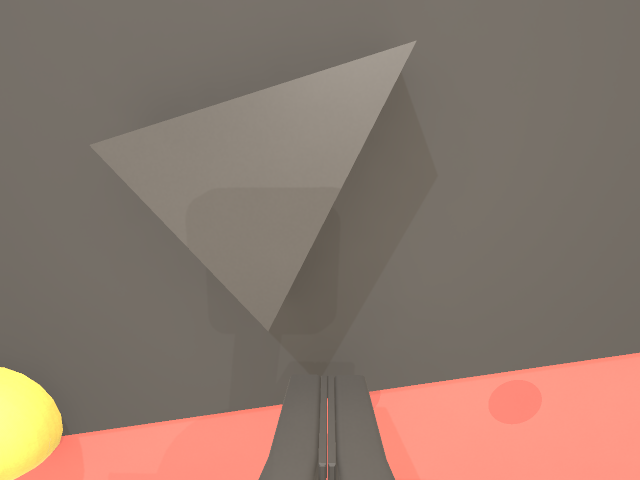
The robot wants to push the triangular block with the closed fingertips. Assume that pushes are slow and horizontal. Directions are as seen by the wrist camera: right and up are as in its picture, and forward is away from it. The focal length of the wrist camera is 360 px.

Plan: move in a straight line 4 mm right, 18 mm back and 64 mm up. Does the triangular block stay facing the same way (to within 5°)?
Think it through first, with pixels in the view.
The push goes from [327, 395] to [343, 166].
In the view, it goes mostly up.
The center of mass is at [262, 178].
The push's line passes right of the center of mass.
Pushing up, right of the center of mass, turns it counterclockwise.
Answer: No
